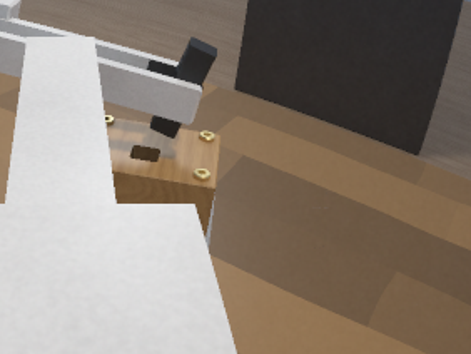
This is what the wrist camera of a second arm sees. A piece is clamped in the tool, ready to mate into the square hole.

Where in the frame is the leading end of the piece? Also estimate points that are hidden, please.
(163, 127)

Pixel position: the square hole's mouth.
(145, 153)

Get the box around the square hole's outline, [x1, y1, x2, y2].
[128, 144, 161, 162]

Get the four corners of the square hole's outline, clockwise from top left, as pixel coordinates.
(133, 144), (161, 149), (157, 162), (128, 157)

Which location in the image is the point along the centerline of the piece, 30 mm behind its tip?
(197, 58)

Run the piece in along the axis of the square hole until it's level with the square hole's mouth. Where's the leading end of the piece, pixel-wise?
(160, 148)

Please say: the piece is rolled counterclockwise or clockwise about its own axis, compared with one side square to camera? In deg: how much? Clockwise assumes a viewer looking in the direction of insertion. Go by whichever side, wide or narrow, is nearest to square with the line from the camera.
Hard to tell from this view: somewhere between 7° clockwise and 22° counterclockwise. A closer look or another angle would help.

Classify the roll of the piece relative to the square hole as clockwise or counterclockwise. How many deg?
Unclear from this view: somewhere between 8° clockwise and 21° counterclockwise. A closer look or another angle would help.

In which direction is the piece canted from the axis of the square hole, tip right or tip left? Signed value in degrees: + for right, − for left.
-18

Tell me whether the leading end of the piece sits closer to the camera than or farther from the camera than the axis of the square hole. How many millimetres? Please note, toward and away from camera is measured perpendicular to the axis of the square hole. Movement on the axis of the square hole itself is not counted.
farther, 5.1 mm

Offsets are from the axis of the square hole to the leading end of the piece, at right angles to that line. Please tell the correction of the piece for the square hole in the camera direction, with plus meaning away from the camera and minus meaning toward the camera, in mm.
-5.1 mm

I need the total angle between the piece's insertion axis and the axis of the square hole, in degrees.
18°
